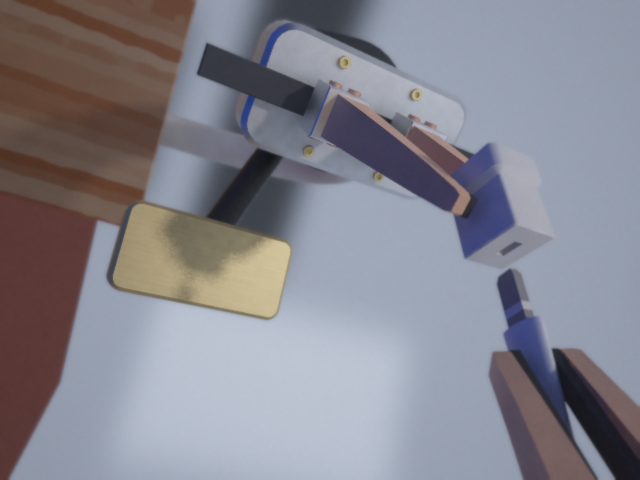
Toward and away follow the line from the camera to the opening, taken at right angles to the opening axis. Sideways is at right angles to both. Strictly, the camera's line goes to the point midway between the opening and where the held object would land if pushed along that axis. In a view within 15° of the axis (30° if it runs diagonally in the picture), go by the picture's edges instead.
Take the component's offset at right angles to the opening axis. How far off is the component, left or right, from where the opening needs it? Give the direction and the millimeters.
1.9 mm left
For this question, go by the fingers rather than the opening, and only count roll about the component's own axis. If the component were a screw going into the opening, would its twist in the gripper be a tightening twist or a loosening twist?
It would be a tightening twist of 21 degrees.
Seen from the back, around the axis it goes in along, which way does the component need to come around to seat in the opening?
Clockwise
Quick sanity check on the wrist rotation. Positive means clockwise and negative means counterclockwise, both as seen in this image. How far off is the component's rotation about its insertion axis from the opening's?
-8°
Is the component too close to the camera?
No.
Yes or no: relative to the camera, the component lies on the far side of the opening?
Yes
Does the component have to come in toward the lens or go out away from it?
in
